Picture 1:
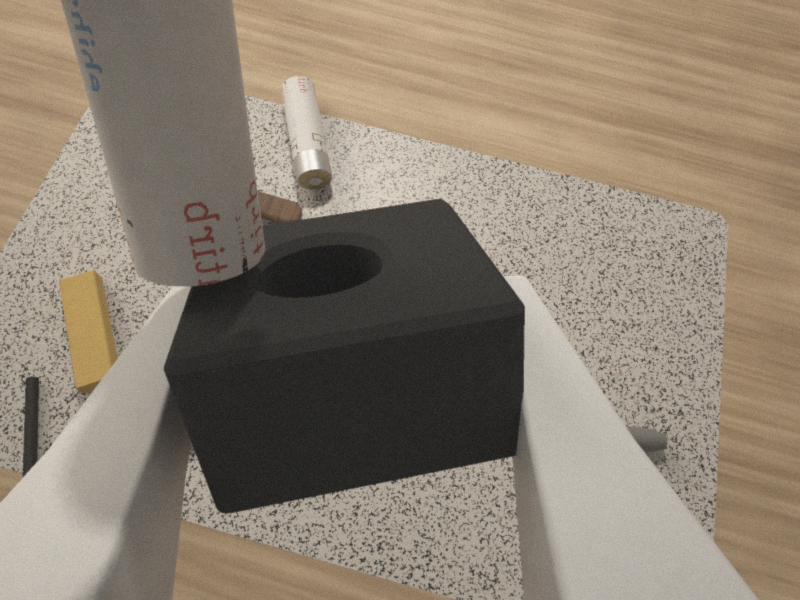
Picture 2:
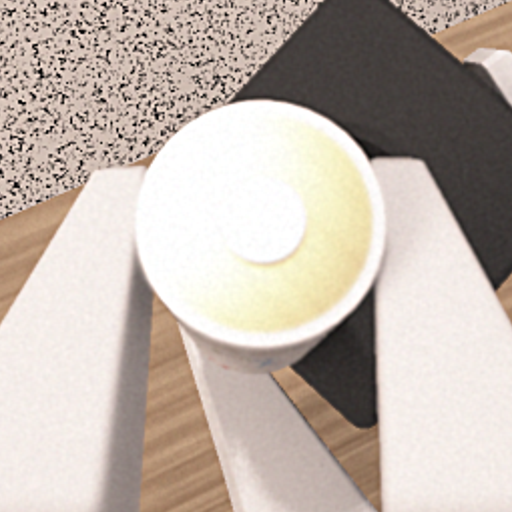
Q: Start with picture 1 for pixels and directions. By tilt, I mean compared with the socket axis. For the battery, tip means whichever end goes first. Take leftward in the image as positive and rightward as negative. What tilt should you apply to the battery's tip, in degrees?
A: -5°
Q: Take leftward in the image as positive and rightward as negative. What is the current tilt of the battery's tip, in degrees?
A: 5°
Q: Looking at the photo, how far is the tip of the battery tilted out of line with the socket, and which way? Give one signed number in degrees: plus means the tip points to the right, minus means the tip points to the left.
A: -5°
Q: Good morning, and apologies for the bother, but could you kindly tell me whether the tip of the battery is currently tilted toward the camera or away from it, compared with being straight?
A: Away
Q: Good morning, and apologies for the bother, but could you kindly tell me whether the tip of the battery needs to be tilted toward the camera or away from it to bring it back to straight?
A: Toward
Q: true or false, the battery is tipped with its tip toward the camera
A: false
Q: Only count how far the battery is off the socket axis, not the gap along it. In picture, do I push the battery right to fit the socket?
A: Yes
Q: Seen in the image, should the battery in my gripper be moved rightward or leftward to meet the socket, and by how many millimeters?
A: Rightward, 19.0 mm
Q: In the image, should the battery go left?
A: No
